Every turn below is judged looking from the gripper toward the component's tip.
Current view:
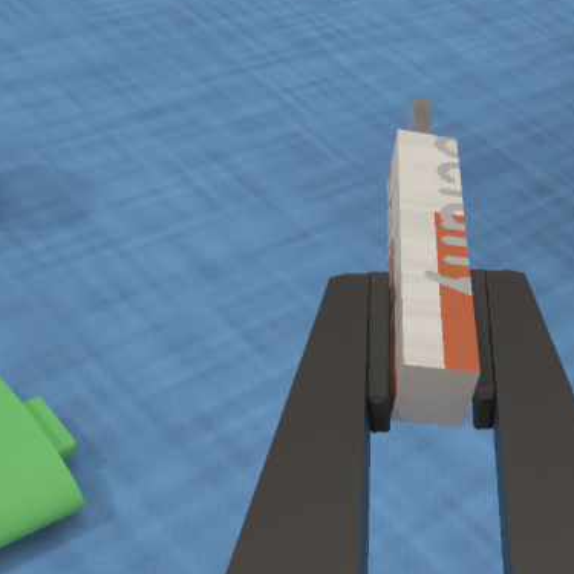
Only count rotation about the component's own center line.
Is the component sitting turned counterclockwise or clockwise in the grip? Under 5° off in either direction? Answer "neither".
Clockwise
